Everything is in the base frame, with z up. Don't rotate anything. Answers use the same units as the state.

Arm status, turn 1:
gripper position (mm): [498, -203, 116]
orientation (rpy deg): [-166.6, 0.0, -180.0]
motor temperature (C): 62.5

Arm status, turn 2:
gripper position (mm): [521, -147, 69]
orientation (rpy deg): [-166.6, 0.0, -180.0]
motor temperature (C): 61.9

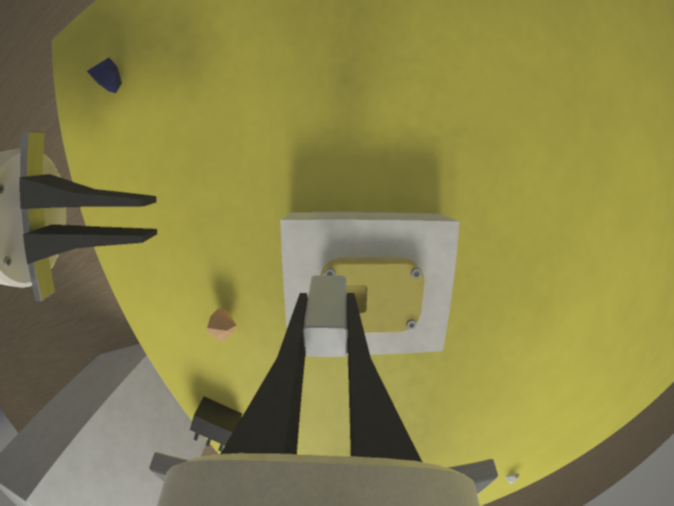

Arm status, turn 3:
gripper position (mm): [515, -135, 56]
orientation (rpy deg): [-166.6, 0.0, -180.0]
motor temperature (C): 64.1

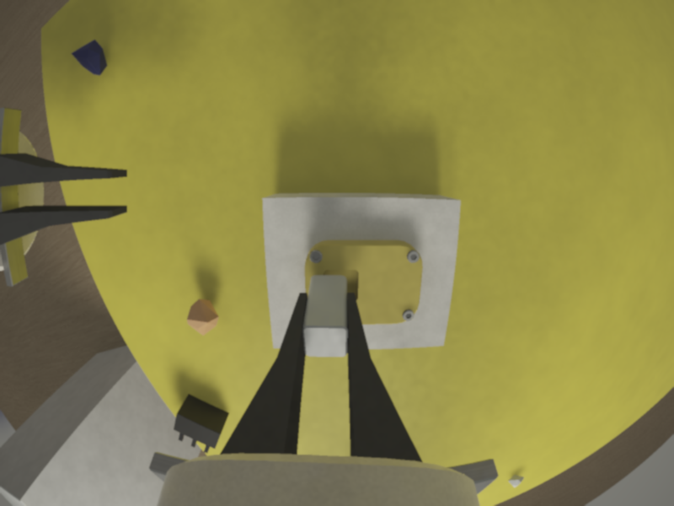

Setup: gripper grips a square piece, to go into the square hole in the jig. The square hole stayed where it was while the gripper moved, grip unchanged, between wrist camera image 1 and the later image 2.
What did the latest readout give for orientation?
[-166.6, 0.0, -180.0]

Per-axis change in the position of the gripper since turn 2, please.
[-6, 12, -13]

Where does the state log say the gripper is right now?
[515, -135, 56]
